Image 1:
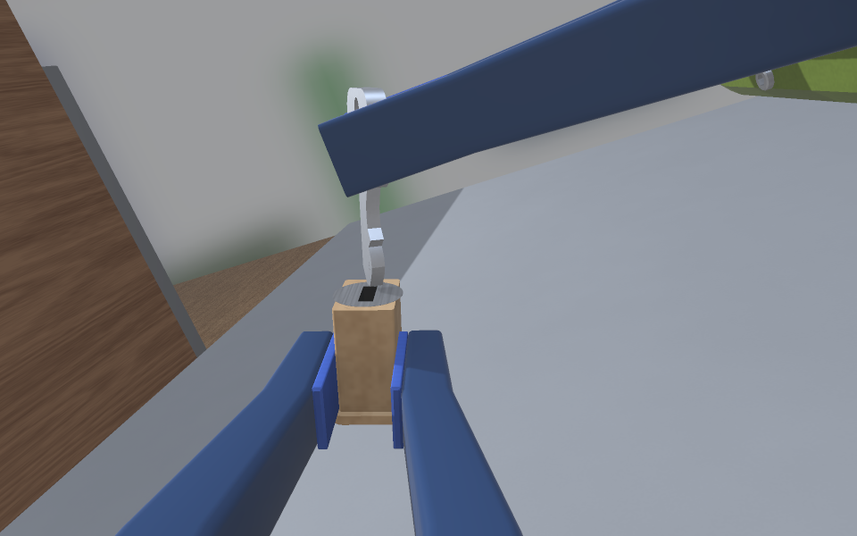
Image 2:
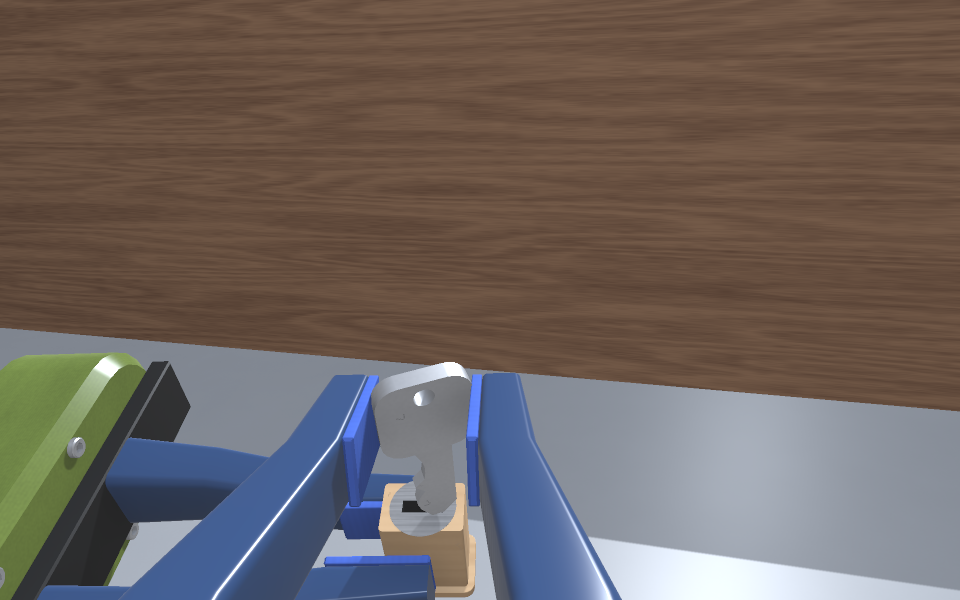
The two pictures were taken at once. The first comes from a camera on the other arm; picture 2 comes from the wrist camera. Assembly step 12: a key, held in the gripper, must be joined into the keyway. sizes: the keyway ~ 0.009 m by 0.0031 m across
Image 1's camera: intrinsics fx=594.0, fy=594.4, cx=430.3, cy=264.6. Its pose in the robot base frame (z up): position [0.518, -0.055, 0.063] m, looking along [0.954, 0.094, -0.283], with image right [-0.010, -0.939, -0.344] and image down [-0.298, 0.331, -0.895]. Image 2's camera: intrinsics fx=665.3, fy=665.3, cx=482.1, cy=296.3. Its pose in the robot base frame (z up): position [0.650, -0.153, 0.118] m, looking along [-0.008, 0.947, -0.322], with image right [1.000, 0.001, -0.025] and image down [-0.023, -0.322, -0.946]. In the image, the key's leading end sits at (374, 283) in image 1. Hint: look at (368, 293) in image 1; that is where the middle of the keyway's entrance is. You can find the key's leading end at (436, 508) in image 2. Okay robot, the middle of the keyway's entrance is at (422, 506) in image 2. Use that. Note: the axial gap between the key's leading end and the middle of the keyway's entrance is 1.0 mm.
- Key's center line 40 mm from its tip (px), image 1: (365, 87)
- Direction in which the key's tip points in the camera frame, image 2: [0.03, 0.79, 0.61]
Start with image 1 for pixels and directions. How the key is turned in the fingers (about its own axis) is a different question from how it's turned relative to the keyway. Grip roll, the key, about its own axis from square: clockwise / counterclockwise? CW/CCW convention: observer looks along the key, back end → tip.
Counterclockwise
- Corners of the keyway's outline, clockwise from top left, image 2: (403, 500), (443, 500), (442, 512), (401, 512)
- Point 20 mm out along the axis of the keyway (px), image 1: (362, 199)
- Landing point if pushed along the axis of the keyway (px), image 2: (436, 510)
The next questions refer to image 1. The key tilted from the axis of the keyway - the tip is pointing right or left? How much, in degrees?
0.0°
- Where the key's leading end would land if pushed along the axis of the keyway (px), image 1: (375, 288)
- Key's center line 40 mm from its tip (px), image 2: (419, 376)
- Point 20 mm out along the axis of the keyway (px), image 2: (414, 447)
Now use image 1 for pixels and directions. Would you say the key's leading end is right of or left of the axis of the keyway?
Right
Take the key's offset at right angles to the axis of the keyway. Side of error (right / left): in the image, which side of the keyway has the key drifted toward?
Right
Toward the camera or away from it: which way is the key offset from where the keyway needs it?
Away
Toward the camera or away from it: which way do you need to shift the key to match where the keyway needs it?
Toward
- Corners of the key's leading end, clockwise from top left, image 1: (367, 282), (379, 281), (382, 284), (369, 286)
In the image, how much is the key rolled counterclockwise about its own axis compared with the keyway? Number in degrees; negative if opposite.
+20.1
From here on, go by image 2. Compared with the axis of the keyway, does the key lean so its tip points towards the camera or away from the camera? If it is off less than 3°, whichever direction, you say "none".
none
